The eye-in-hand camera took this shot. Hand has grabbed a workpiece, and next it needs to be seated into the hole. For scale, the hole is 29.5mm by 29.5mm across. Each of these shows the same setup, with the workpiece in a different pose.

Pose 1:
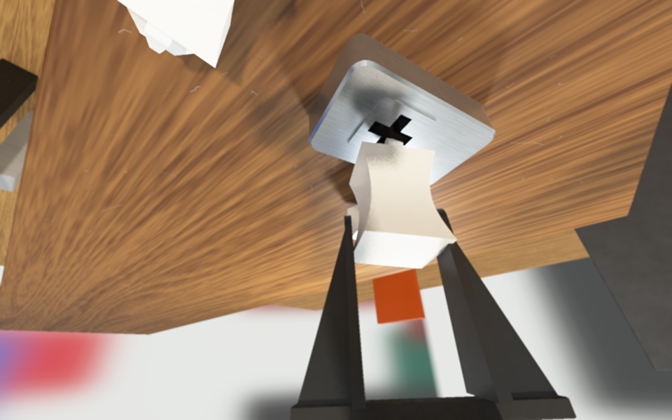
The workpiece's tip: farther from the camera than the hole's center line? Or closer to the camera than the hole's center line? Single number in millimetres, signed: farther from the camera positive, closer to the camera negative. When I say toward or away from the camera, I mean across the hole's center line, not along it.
4.4
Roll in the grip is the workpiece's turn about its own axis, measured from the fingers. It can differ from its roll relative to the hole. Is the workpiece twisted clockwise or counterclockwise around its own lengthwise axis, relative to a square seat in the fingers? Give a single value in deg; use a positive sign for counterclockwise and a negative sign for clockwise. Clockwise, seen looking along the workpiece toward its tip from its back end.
-13
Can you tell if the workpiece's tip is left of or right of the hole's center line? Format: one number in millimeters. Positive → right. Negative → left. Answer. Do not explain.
-4.1
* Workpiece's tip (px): (386, 146)
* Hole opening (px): (390, 134)
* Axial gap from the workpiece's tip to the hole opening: 5.0 mm

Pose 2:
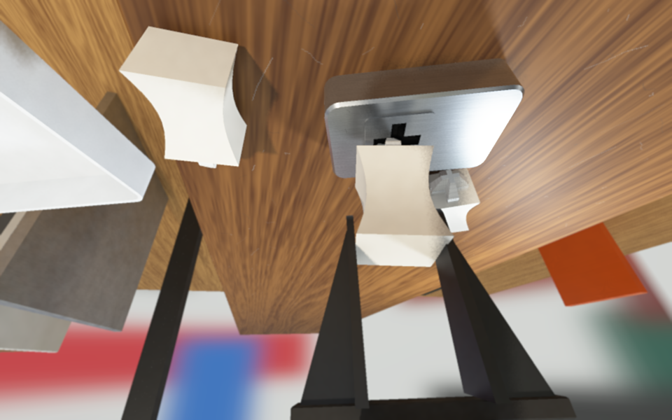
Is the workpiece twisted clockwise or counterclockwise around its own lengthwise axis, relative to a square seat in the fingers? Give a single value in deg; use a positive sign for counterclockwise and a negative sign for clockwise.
-3
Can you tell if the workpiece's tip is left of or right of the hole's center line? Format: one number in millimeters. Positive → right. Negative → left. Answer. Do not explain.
-5.4
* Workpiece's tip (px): (388, 146)
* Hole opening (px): (396, 141)
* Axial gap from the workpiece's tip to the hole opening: 3.4 mm

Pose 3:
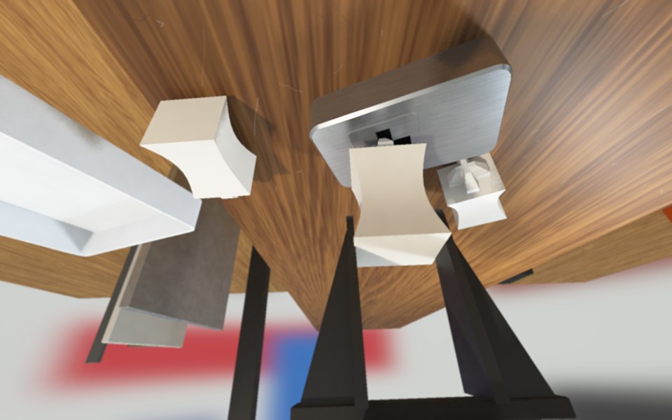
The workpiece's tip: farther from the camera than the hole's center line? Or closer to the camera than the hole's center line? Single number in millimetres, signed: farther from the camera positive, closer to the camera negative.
-1.8
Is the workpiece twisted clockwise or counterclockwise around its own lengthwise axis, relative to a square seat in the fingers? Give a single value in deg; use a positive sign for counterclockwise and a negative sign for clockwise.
0
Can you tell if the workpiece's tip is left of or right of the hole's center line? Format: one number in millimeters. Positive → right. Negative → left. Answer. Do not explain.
-3.4
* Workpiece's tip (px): (381, 146)
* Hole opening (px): (387, 146)
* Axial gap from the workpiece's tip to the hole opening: 0.5 mm

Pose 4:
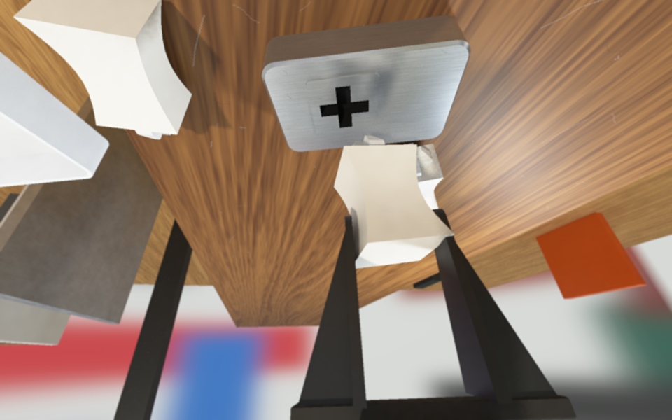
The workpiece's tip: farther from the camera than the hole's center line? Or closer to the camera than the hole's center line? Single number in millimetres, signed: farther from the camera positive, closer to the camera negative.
14.2
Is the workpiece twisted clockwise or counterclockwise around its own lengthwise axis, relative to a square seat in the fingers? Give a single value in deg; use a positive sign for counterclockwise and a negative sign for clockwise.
-14
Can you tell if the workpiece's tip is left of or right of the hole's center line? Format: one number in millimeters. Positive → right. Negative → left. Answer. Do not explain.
10.4
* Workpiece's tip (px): (365, 143)
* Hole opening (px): (344, 108)
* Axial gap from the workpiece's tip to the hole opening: 16.8 mm

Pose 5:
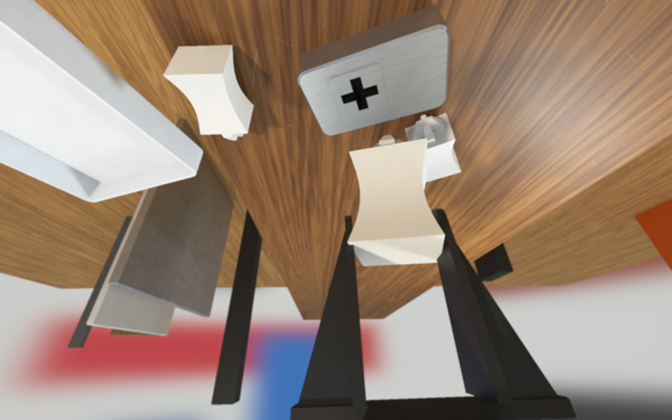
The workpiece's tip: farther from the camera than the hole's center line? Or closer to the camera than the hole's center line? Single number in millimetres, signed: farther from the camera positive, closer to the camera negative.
-11.1
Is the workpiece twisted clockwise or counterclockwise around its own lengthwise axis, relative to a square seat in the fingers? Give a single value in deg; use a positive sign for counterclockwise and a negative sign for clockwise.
12
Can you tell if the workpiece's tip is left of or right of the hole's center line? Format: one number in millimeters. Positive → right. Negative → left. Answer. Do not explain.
15.4
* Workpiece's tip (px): (388, 143)
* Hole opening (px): (359, 94)
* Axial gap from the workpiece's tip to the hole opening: 67.4 mm

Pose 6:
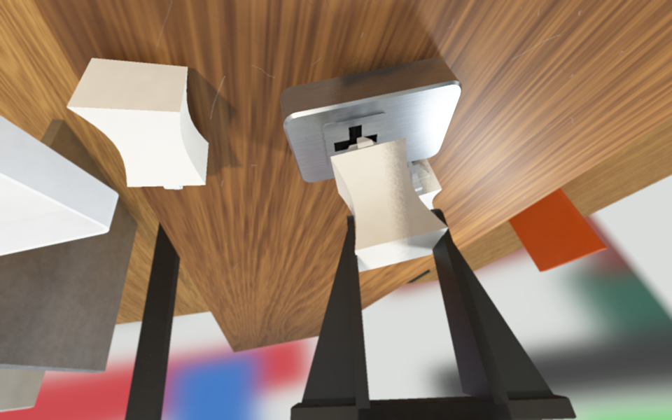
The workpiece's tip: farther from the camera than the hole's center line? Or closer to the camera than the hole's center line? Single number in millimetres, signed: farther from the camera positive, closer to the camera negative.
-8.9
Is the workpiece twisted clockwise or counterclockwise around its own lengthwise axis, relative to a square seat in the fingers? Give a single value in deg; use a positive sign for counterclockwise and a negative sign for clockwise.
2
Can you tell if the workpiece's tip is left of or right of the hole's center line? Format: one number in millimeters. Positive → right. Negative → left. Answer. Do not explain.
2.5
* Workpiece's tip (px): (360, 145)
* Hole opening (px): (355, 143)
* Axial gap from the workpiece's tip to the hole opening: 11.3 mm

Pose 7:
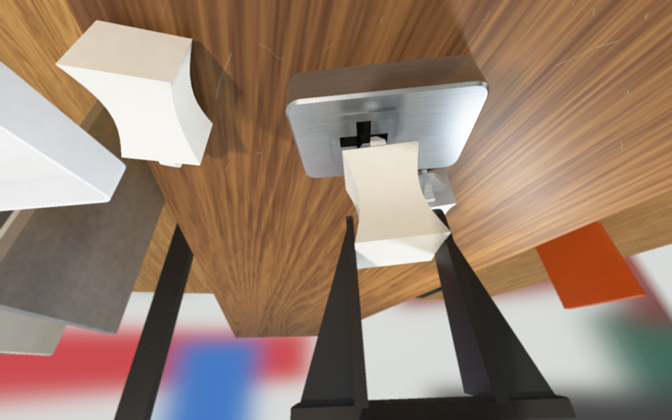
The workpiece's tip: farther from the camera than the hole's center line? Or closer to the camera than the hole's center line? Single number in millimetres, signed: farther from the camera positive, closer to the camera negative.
3.5
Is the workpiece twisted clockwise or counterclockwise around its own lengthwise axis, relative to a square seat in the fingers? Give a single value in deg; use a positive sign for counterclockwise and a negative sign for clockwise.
0
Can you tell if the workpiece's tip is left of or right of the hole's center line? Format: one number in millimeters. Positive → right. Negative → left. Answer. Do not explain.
5.6
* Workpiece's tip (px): (373, 144)
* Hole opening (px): (363, 140)
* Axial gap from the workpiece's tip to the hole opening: 1.6 mm

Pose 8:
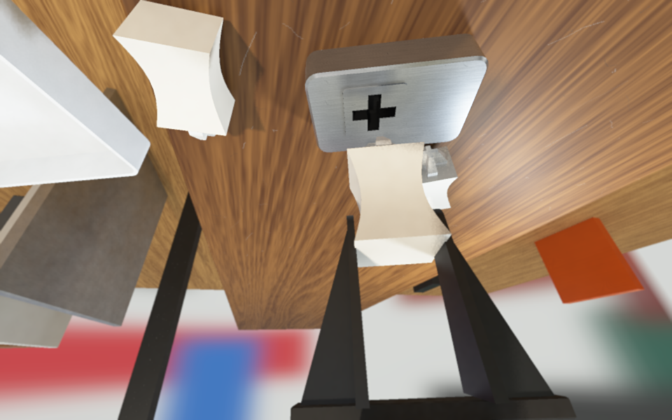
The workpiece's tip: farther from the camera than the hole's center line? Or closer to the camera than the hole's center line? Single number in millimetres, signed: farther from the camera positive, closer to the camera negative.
0.0
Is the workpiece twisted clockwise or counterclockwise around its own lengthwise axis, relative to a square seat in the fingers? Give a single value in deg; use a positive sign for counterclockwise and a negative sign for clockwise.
0
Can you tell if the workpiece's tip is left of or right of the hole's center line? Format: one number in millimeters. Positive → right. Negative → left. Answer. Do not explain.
0.0
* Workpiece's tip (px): (379, 144)
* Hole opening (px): (373, 113)
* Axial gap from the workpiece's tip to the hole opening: 28.7 mm
